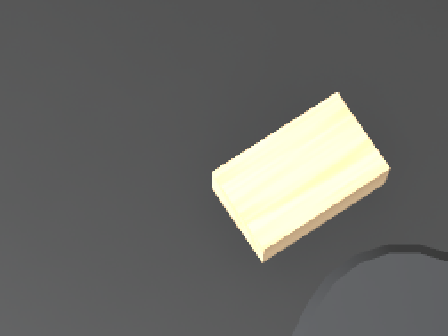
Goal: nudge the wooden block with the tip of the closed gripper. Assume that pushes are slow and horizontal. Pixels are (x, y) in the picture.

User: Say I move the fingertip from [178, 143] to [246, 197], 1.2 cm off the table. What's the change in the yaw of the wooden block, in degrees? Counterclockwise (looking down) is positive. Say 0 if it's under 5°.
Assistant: 30
